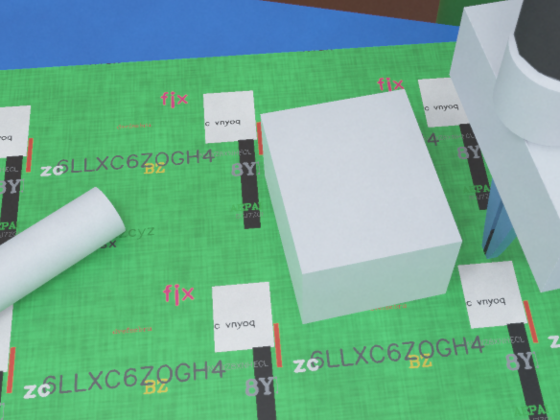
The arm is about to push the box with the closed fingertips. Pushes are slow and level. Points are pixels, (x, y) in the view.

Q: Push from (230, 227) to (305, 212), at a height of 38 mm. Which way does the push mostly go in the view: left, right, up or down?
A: right

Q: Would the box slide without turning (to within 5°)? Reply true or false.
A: true
